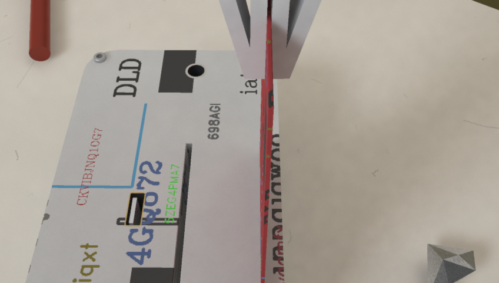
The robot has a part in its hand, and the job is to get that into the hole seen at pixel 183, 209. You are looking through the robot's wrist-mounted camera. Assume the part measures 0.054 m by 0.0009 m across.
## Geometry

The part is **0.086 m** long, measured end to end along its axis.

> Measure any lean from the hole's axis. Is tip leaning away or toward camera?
away
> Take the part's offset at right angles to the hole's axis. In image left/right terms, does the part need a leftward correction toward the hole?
Yes
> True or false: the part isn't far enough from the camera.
True
